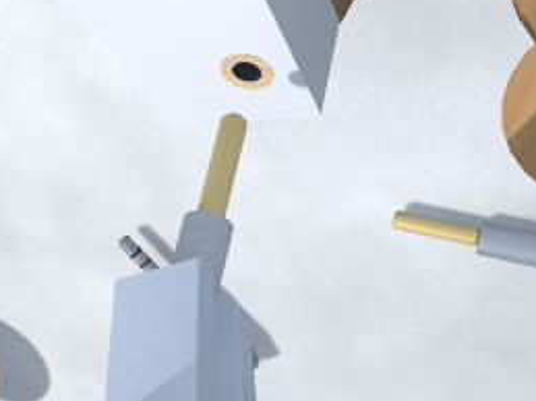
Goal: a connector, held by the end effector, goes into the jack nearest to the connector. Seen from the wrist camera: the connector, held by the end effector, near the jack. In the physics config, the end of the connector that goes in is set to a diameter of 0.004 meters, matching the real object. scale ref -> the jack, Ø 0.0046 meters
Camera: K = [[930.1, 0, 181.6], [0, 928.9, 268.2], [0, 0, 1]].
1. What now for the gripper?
It's lined up and straight, so guide it straight in.
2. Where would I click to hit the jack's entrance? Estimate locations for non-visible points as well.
(247, 71)
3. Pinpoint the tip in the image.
(235, 118)
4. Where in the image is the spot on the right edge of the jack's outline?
(261, 75)
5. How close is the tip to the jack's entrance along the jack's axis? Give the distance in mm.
9 mm
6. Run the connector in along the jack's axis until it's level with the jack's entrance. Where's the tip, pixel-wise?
(246, 71)
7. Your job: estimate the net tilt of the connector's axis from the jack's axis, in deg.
0 degrees
